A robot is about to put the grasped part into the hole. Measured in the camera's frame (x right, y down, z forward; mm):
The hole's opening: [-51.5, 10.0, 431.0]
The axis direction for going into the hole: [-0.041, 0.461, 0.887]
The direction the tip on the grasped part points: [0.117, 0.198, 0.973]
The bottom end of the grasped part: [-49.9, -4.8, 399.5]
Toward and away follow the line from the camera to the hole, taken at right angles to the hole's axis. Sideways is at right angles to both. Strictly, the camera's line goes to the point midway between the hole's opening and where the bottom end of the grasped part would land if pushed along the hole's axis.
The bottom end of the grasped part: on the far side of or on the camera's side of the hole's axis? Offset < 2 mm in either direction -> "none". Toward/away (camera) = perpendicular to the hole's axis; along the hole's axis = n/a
none
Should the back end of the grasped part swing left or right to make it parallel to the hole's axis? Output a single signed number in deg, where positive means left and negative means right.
-11.7
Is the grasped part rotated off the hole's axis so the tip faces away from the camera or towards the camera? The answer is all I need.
away
